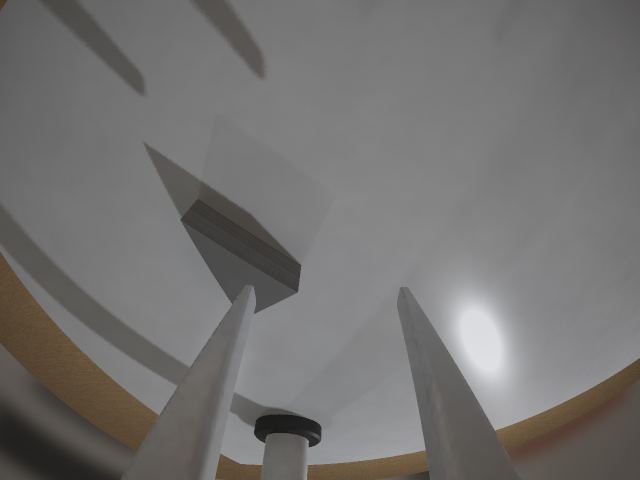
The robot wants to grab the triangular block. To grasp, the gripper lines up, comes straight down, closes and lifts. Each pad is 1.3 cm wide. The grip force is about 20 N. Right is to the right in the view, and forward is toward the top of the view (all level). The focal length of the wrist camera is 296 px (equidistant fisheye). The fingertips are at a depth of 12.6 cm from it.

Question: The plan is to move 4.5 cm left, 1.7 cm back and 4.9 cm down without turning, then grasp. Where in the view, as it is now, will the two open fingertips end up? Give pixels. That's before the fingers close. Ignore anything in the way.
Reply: (205, 256) and (304, 258)

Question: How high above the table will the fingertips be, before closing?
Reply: 1.0 cm

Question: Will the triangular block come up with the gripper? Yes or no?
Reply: Yes

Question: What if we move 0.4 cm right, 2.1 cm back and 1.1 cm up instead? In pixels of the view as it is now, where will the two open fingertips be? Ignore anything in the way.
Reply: (264, 343) and (401, 344)

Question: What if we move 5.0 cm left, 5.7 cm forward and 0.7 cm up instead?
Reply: (111, 183) and (270, 174)

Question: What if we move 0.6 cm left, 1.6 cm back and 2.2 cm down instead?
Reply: (255, 287) and (374, 289)

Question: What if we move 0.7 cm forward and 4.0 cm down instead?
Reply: (268, 232) and (386, 233)

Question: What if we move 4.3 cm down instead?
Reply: (270, 240) and (384, 242)

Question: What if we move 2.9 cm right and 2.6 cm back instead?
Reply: (321, 333) and (444, 329)

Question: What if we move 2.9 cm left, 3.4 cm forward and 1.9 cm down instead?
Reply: (194, 205) and (334, 205)

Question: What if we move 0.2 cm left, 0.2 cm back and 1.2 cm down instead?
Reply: (255, 278) and (388, 280)
